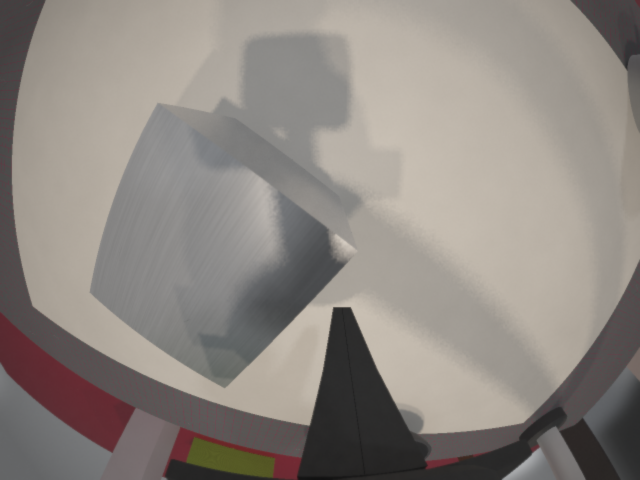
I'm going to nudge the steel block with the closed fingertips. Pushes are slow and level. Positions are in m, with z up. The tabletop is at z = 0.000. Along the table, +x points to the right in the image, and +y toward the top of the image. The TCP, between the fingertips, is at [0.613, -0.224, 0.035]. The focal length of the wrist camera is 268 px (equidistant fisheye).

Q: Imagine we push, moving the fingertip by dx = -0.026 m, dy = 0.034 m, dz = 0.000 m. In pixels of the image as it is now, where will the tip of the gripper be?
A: [275, 248]

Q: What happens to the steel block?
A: It slides, and turns counterclockwise by about 15° (seen from above).
